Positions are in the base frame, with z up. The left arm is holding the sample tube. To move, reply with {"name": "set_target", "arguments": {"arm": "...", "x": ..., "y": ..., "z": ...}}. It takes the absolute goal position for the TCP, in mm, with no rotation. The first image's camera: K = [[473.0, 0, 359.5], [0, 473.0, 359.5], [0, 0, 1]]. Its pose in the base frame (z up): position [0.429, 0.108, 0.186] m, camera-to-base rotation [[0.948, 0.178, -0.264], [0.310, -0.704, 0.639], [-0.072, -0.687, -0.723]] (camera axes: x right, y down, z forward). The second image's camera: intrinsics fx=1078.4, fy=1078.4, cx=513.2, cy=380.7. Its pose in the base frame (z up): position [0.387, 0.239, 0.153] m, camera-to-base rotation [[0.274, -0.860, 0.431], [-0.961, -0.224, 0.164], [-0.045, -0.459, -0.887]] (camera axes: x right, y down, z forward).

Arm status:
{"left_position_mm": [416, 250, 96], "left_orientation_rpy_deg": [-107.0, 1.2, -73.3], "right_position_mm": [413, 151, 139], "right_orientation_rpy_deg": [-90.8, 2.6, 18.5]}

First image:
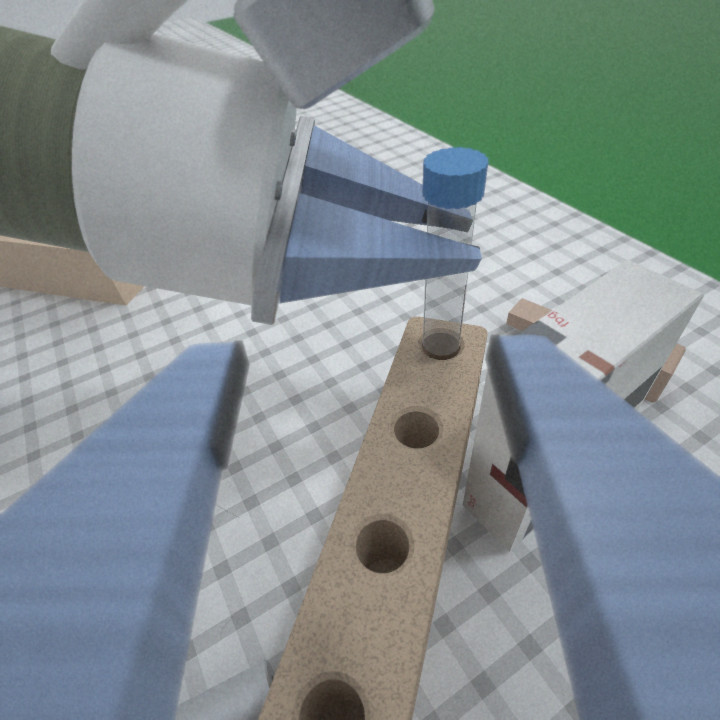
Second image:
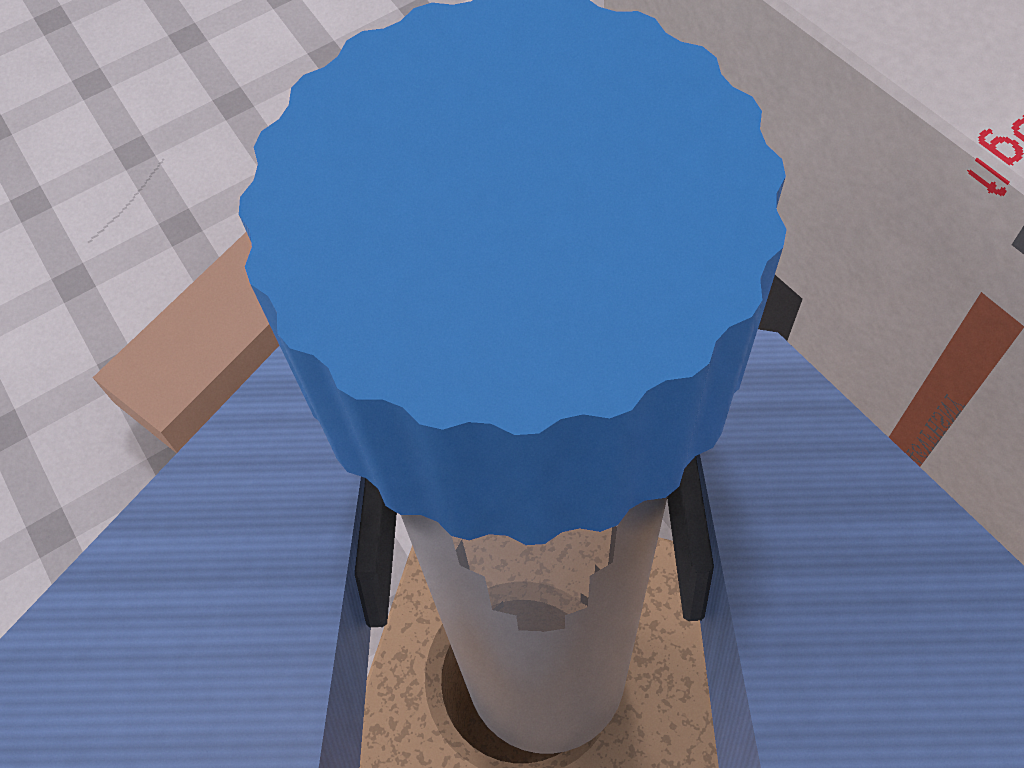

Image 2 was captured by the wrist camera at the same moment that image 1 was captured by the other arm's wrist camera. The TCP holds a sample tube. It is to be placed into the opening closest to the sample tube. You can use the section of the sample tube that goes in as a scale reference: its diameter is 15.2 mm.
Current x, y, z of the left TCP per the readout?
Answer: [416, 250, 96]
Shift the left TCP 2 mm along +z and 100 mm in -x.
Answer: {"name": "set_target", "arguments": {"arm": "left", "x": 316, "y": 250, "z": 98}}
